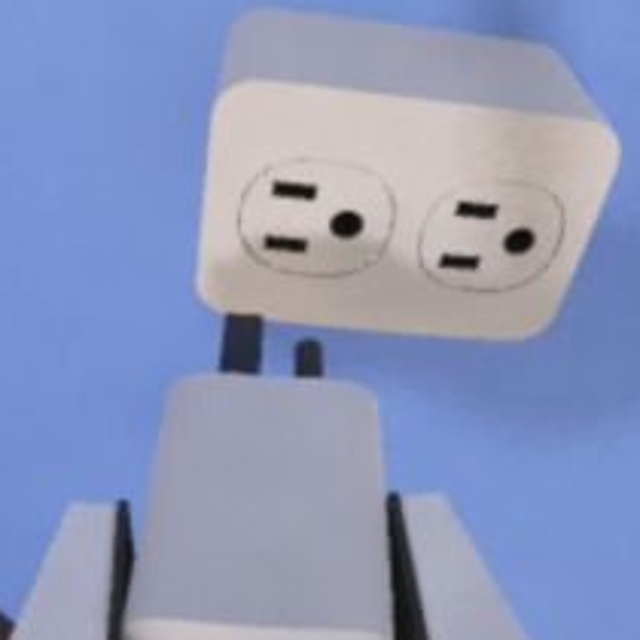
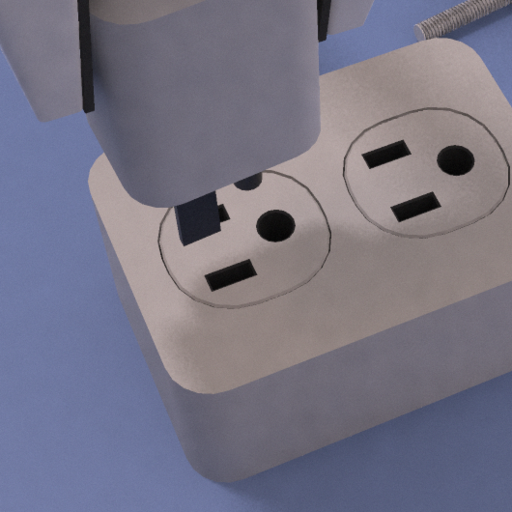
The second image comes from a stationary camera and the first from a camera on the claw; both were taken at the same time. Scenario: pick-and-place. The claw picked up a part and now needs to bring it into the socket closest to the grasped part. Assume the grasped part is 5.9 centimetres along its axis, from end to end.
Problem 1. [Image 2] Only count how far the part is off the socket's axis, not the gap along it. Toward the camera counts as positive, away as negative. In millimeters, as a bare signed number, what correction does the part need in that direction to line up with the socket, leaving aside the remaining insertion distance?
-8.8
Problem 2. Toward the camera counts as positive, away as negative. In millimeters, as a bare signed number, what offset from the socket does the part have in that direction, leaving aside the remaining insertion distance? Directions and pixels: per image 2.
8.8
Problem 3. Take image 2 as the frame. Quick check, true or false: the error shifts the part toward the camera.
True
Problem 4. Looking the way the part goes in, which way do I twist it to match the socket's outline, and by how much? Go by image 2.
Clockwise, 4°
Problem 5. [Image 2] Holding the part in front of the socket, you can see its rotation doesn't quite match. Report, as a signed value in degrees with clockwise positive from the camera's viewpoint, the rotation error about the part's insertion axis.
-4 degrees
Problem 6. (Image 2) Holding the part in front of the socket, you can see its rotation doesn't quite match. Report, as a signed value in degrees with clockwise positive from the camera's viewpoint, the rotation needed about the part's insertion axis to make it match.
+4 degrees
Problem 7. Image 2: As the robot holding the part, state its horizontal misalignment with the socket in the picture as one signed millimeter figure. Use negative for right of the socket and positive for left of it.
+4.2 mm
